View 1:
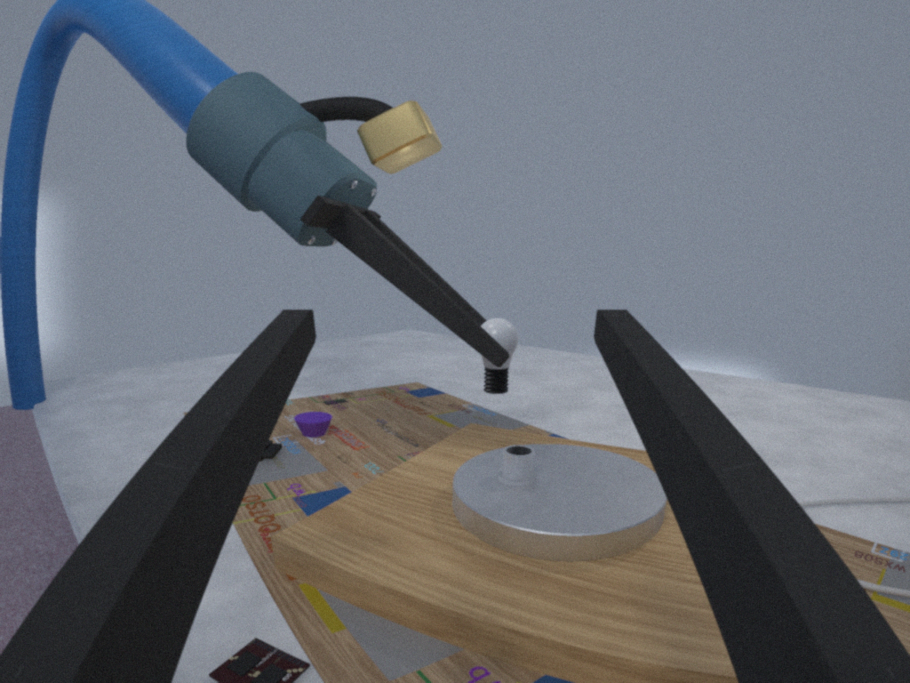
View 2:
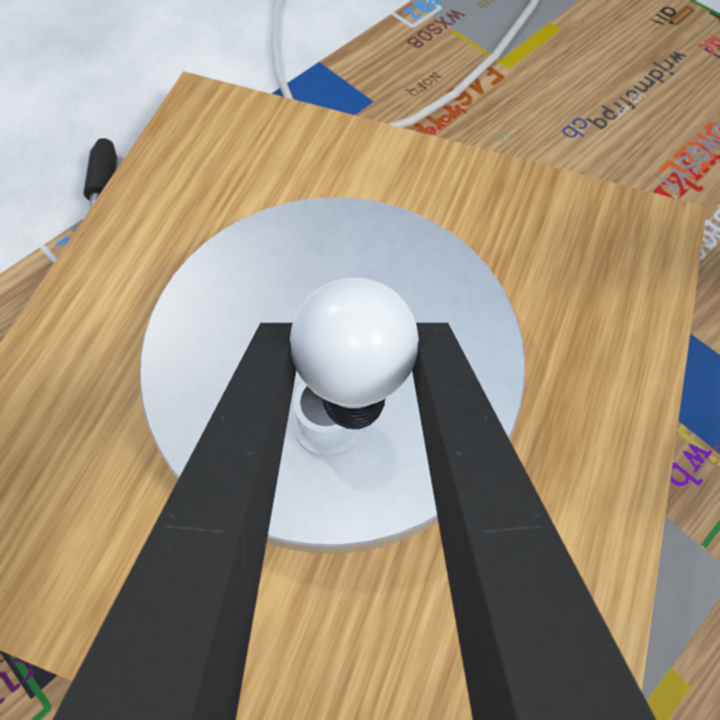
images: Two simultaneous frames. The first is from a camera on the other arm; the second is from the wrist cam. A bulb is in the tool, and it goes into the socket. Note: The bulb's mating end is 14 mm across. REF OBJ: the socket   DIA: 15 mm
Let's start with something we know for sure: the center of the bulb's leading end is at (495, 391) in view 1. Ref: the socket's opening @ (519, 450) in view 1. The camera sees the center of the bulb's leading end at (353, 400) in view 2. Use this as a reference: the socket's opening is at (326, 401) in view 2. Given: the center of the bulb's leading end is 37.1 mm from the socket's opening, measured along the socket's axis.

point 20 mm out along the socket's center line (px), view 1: (520, 417)
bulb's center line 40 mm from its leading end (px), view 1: (497, 318)
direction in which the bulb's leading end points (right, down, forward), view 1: [-0.01, 0.99, 0.16]
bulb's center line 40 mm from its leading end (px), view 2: (354, 310)
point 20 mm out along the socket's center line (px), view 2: (322, 373)
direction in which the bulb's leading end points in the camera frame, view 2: [0.00, 0.42, 0.91]
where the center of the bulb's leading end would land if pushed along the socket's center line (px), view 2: (353, 449)
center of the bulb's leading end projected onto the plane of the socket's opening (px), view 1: (493, 454)

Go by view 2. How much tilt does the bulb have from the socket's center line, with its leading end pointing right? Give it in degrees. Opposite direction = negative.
0

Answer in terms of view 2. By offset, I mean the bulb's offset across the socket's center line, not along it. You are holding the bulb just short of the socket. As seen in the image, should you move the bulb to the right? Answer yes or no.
No

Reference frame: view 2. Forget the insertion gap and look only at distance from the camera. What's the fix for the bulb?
Move it away from the camera.

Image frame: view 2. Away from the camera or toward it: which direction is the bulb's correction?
Away from the camera.

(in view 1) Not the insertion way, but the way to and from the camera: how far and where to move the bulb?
7 mm farther from the camera

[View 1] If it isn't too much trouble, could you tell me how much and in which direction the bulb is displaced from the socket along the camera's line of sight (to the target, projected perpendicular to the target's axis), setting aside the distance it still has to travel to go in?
7 mm toward the camera
